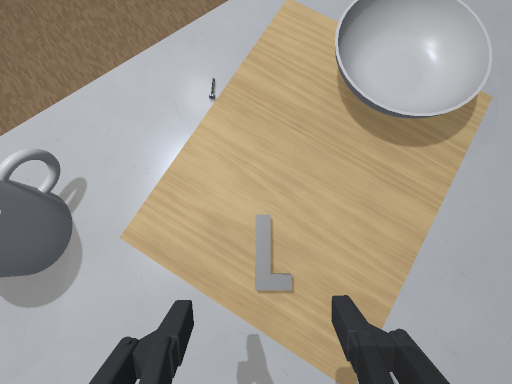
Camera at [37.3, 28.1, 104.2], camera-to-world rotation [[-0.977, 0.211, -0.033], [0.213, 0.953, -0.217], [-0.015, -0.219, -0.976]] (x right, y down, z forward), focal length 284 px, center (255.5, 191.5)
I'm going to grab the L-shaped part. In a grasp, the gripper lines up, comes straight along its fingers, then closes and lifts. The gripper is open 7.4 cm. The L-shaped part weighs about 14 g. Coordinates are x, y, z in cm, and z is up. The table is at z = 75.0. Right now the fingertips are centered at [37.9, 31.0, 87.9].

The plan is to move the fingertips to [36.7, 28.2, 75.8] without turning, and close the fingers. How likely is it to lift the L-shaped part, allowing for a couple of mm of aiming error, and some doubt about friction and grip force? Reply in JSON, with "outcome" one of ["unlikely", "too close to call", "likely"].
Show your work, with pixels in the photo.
Open fingertips: [228, 256] and [304, 254]
Their height above the table: 0.8 cm
Way in: clear.
The fingers overlap it by 0.7 cm from their tips.
Width at the pads: 1.4 cm
Once gripped, the pads press on it head-on.
Weight: about 14 g
Center of mass: [266, 257]
The pads can hold that.
Answer: {"outcome": "likely"}
